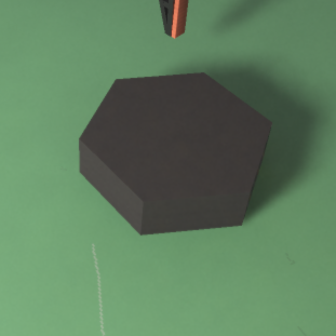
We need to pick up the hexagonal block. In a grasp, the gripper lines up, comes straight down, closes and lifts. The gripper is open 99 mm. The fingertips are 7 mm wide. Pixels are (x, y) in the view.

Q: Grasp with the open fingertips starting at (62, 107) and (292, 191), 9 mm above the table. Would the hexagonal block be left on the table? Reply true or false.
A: false
